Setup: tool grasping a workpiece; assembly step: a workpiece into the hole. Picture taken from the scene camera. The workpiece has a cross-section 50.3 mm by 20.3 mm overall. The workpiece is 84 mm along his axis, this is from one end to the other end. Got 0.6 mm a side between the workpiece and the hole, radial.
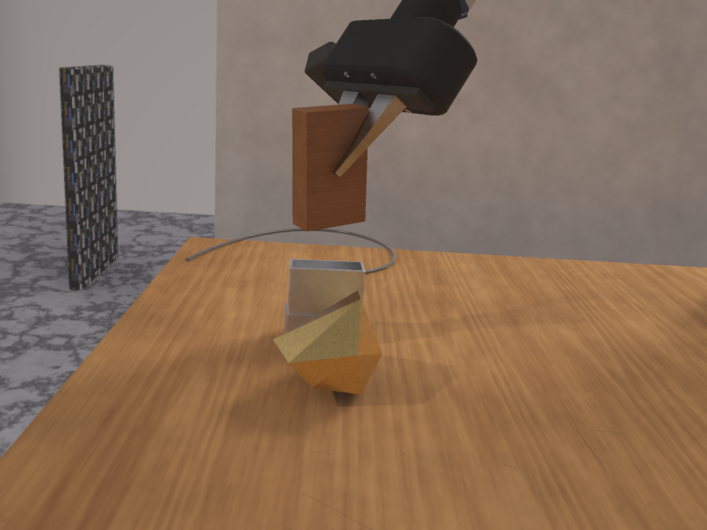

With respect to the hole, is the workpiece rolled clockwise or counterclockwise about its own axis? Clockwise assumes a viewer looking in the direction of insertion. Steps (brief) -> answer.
Across its leading end, its midline runs from x=300, y=228 to x=357, y=218
Matched to the hole, that would run from x=295, y=222 to x=362, y=223
So it's rolled about 30° counterclockwise
=> counterclockwise
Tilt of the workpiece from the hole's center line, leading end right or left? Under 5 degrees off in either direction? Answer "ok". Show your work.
Leading end at x=329, y=223
50 mm back along its center line: x=330, y=156
If it were straight, that would be at x=333, y=155
The difference has a component of 2.7 px left
At about 1.4 px/mm, that's 2.7 / 1.4 = 1.9 mm
Its top leans asin(1.9 / 50) = 2° that way, so its leading end points right
=> ok
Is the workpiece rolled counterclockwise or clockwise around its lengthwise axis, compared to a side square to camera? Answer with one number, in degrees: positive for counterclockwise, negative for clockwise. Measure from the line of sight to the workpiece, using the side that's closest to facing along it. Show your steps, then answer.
Across its leading end, its midline runs from x=300, y=228 to x=357, y=218
Square to the camera, that would run from x=295, y=222 to x=362, y=223
So it's rolled about 32° counterclockwise
=> +32
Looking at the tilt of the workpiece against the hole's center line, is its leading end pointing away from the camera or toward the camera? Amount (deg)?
away, 4 degrees
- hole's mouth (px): x=327, y=264
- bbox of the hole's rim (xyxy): [292, 259, 362, 270]
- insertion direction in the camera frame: [-0.06, 0.96, 0.28]
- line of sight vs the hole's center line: 74 degrees
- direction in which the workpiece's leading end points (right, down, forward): [-0.02, 0.94, 0.35]
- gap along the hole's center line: 32.0 mm
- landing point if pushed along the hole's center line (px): x=327, y=264
